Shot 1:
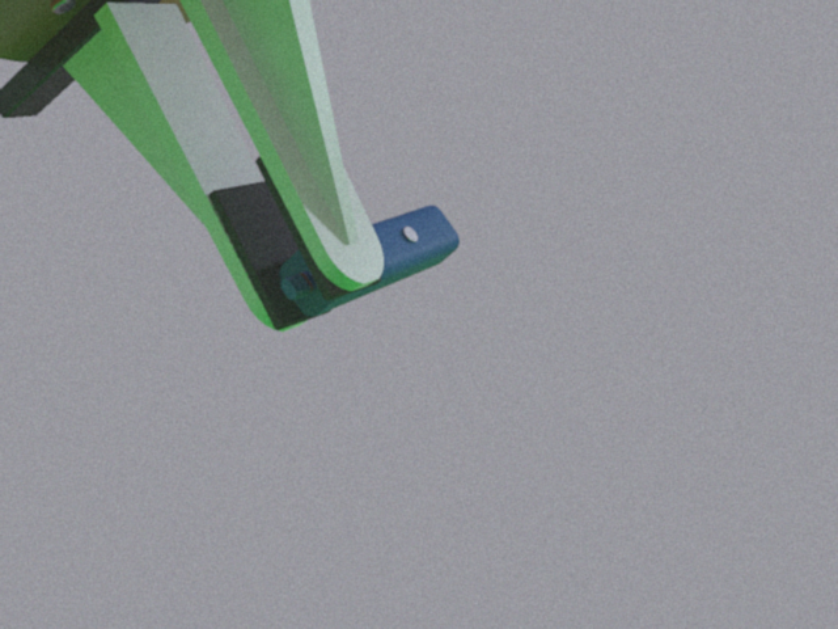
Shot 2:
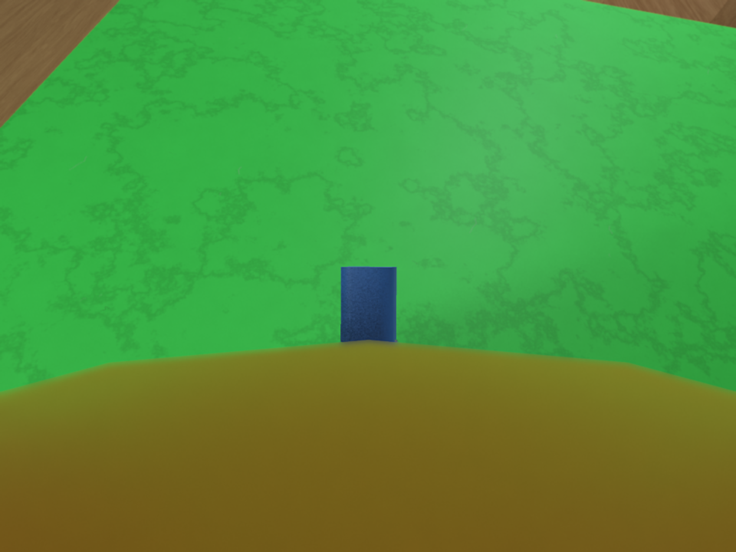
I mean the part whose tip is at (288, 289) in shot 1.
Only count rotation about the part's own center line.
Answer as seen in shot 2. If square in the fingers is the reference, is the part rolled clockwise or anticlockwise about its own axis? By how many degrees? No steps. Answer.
Clockwise, 9°
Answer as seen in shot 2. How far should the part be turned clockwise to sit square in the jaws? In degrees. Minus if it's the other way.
-9
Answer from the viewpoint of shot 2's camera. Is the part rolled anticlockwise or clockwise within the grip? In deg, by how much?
Clockwise, 9°
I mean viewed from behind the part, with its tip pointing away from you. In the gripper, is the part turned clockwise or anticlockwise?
Clockwise
